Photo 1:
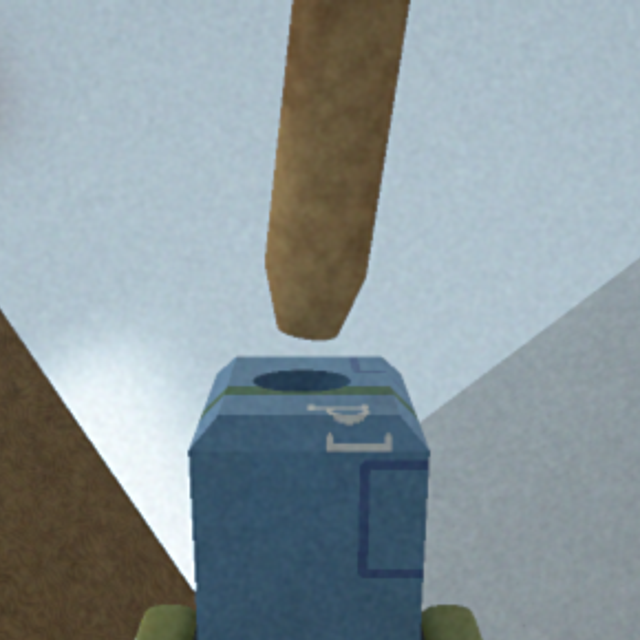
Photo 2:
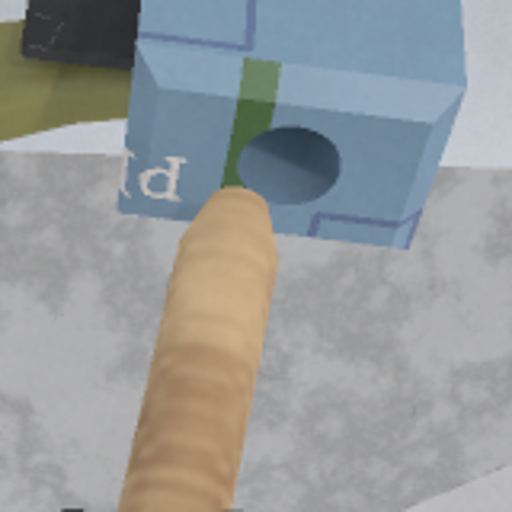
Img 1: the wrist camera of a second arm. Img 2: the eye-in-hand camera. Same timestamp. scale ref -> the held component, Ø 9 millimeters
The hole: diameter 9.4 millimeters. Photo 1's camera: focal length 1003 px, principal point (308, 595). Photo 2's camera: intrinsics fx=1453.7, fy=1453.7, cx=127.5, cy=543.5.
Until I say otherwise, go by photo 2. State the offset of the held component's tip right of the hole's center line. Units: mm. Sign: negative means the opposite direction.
-4.5

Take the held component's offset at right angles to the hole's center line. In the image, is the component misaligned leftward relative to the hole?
Yes

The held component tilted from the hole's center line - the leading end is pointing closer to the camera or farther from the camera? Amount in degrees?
closer, 7°

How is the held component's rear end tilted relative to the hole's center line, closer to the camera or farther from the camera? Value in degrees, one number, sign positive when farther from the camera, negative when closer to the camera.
7

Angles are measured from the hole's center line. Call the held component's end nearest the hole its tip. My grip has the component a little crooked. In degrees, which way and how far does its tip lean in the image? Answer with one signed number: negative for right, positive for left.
-7°
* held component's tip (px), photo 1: (307, 330)
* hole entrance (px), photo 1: (301, 380)
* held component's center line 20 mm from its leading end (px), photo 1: (340, 83)
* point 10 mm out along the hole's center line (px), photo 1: (301, 272)
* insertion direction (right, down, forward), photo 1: [0.00, 0.91, 0.42]
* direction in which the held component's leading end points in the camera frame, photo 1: [-0.13, 0.85, 0.51]
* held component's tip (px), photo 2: (238, 207)
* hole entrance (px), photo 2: (289, 166)
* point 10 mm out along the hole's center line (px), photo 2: (287, 245)
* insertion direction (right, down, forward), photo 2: [0.08, -0.83, 0.54]
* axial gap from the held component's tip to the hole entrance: 5.5 mm
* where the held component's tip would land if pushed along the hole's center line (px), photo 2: (240, 165)
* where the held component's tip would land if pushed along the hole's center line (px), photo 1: (307, 391)
